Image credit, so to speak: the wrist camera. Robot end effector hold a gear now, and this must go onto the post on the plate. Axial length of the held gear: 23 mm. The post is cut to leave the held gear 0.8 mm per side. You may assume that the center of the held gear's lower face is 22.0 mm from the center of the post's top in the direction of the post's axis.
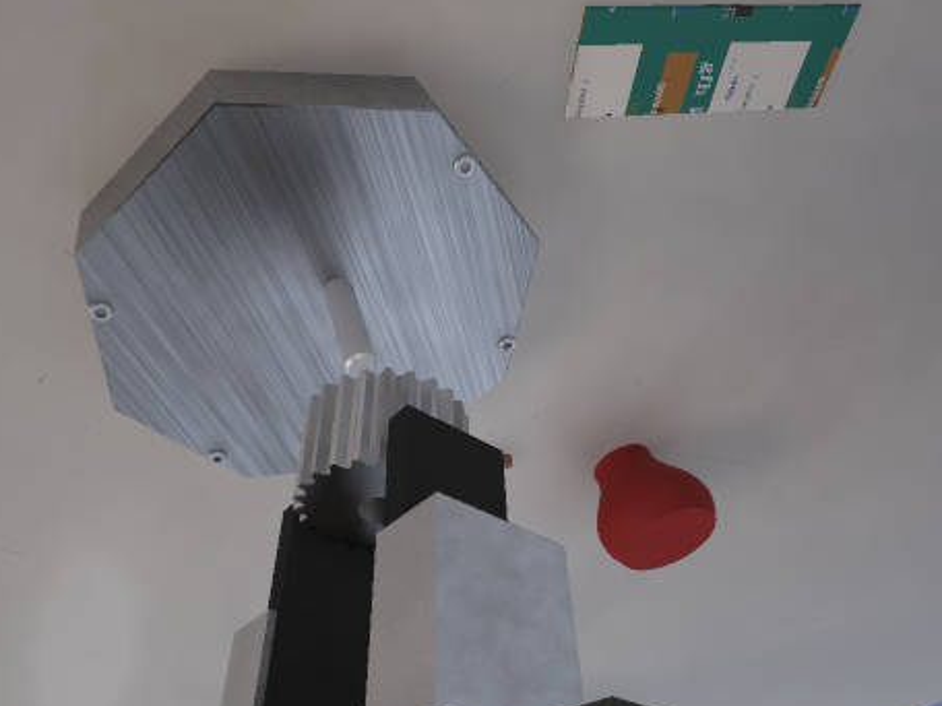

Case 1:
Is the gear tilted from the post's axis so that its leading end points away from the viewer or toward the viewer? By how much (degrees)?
4 degrees toward
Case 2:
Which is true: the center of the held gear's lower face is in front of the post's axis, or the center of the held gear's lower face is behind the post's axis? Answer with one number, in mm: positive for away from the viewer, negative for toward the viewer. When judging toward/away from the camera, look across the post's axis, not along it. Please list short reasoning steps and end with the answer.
Leading end at (387, 423), post at (362, 368)
Gap along the axis ≈ 22.0 mm
Pushed straight on, it lands at (367, 362)
Its miss has a component of 4.0 px toward the viewer
Scale that way ≈ 3.09 px/mm
Offset = 4.0 / 3.09 = 1.3 mm
Answer: -1.3
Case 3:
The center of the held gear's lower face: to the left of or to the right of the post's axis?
Right
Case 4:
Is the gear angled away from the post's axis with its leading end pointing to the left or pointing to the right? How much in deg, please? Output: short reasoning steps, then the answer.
Leading end at (387, 423)
20 mm back along its center line: (383, 499)
If it were straight, that would be at (408, 490)
The difference has a component of 27.2 px to the left
At about 4.86 px/mm, that's 27.2 / 4.86 = 5.6 mm
Its back end leans asin(5.6 / 20) = 16° that way, so its leading end points to the right
Answer: 16 degrees right
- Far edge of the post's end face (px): (365, 378)
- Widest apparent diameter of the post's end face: 27 px
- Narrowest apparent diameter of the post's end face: 21 px
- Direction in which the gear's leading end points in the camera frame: [0.02, -0.79, 0.61]
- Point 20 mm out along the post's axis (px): (379, 423)
